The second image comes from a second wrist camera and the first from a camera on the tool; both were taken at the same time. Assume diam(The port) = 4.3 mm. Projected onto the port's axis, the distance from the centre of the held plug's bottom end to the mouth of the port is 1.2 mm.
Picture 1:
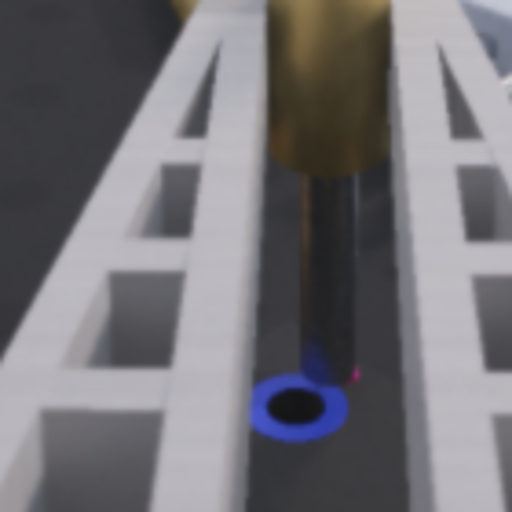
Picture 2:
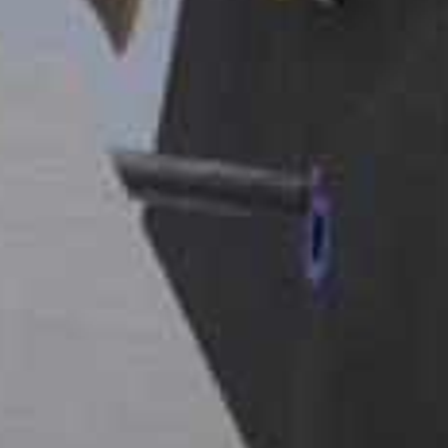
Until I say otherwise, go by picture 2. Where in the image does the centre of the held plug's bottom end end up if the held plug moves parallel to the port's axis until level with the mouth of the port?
x=319, y=202
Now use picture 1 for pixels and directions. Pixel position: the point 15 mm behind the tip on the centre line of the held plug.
x=328, y=185
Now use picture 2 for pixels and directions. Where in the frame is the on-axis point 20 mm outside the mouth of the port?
x=74, y=202
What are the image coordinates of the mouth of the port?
x=317, y=238
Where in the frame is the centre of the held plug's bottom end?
x=304, y=200
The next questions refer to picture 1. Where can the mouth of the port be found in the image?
x=295, y=407
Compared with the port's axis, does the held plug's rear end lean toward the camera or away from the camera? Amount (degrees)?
0°
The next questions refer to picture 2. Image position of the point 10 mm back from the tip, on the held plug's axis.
x=183, y=182
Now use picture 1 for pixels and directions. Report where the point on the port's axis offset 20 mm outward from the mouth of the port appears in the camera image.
x=295, y=148
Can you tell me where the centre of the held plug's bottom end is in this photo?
x=328, y=375
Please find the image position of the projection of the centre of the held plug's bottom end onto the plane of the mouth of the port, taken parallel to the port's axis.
x=328, y=390
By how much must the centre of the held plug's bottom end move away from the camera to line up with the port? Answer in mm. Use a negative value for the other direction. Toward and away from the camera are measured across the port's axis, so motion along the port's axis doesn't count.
-1.8
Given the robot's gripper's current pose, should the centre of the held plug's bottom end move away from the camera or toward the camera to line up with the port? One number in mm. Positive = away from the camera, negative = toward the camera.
-1.8
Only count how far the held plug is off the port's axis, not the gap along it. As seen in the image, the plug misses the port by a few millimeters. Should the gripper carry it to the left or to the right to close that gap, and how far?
To the left, 2.3 mm
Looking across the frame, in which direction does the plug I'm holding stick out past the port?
To the right.
